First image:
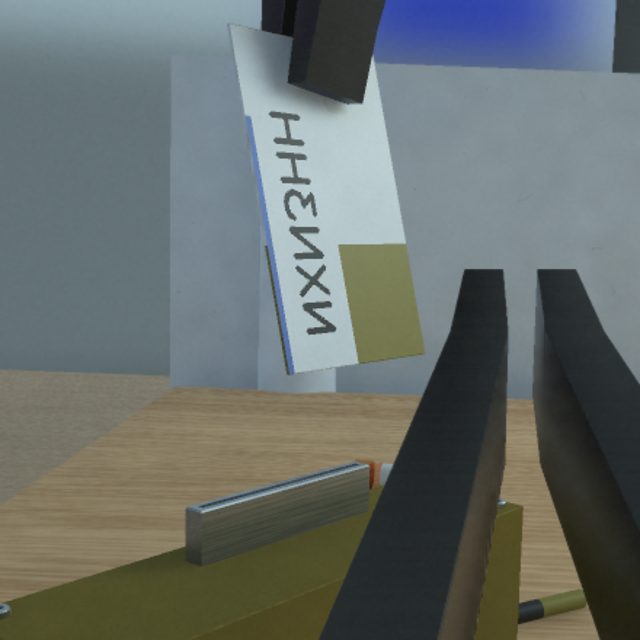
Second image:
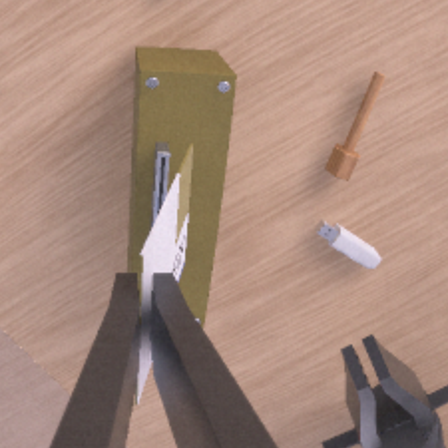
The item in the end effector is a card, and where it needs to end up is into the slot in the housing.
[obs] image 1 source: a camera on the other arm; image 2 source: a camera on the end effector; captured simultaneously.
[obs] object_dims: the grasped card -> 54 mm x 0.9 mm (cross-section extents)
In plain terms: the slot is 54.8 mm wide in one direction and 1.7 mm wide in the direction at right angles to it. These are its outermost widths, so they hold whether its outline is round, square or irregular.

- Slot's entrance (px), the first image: (285, 483)
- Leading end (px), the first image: (361, 363)
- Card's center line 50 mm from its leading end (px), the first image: (328, 174)
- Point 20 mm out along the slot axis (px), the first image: (286, 406)
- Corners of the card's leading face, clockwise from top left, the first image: (291, 374), (293, 374), (422, 354), (419, 354)
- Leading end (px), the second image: (187, 205)
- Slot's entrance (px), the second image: (159, 211)
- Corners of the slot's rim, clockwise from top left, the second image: (161, 158), (165, 158), (157, 260), (154, 260)
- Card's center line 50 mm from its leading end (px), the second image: (164, 270)
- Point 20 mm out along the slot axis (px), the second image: (162, 233)
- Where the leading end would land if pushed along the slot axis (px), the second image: (180, 175)
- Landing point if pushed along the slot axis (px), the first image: (358, 475)
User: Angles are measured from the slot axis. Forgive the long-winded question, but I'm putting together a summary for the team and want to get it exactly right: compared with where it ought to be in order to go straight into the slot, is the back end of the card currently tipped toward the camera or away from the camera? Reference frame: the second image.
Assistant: Toward
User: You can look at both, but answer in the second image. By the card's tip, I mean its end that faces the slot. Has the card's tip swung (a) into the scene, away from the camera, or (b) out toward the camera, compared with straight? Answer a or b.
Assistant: a
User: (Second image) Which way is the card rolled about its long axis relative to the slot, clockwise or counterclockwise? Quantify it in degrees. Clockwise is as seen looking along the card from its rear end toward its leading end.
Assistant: Counterclockwise, 1°
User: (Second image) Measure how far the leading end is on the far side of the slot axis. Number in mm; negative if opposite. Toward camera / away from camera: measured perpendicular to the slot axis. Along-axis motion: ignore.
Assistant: -16.1
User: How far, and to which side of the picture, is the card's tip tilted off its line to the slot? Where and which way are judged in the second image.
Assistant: 15° to the right
